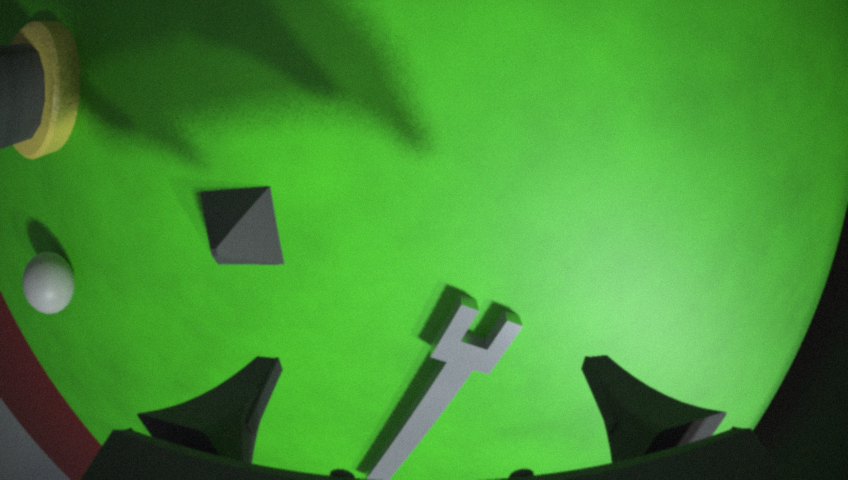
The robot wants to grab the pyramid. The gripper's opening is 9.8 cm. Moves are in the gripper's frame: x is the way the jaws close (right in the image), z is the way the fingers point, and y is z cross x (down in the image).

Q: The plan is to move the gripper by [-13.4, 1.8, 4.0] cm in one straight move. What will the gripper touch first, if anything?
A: Nothing

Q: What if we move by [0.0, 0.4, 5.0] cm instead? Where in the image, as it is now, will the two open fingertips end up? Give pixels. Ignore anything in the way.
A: [320, 293] and [543, 292]

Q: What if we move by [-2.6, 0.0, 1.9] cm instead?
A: [237, 324] and [497, 330]

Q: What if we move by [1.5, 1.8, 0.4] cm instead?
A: [334, 396] and [602, 388]

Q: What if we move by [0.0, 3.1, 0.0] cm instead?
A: [301, 422] and [561, 421]
